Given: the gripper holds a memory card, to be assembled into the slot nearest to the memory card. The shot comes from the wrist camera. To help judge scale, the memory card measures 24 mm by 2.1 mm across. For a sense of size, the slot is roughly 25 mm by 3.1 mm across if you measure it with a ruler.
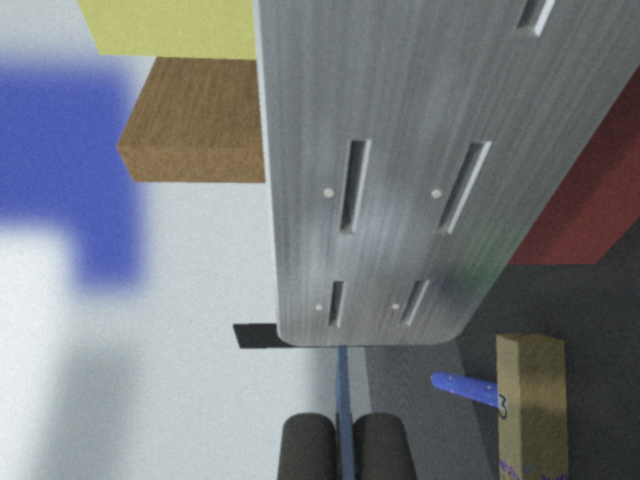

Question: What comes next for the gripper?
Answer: Swing the memory card's back end 2° right, pivoting on its leading end. Twist it 3° clockwise, as seen from its back end. Shift the memory card 4 mm away from the camera. Then slide it straight in.
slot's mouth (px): (335, 306)
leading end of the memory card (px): (340, 365)
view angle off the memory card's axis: 66°
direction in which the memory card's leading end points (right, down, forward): [0.00, -0.73, 0.68]
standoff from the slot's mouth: 21 mm
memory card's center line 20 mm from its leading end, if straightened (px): (347, 451)
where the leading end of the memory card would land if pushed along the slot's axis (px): (335, 299)
